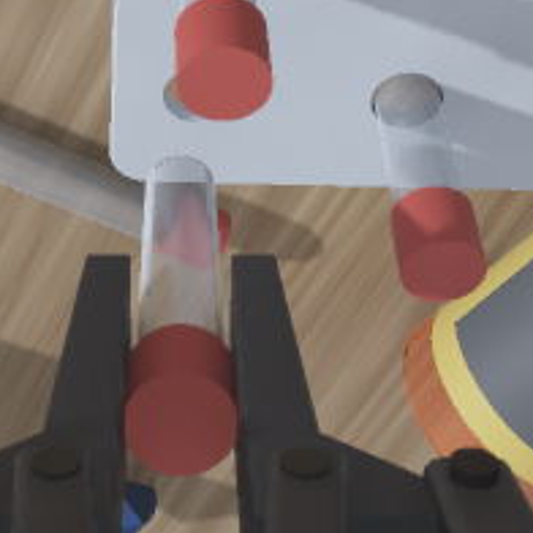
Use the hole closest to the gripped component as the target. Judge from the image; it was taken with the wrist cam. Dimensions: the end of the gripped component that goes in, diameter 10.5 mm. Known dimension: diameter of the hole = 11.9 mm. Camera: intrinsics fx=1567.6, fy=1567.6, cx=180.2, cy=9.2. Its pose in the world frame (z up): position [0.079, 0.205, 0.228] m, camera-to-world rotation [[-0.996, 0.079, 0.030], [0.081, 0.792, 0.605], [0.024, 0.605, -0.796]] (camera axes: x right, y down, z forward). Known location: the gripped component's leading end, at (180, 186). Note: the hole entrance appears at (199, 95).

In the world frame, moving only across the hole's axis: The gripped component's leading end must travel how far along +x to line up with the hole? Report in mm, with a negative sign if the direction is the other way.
-3.4
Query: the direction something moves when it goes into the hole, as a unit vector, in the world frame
[0.00, 0.00, -1.00]
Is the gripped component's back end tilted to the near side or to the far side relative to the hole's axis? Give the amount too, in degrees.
22° to the near side
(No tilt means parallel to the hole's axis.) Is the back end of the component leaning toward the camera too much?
Yes
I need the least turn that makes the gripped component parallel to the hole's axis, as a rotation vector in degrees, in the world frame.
[-22, 0, 0]
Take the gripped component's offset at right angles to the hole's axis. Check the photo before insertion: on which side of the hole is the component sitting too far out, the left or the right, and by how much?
The left, 3.5 mm
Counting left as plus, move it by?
-3.5 mm
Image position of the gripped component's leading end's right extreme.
(212, 185)
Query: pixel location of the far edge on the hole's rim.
(200, 122)
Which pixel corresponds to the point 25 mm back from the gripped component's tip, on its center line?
(180, 256)
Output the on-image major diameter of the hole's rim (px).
73
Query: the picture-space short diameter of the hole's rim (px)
55
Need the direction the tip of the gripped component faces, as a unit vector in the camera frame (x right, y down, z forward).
[0.00, -0.27, 0.96]
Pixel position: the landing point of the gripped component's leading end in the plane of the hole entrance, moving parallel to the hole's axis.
(177, 87)
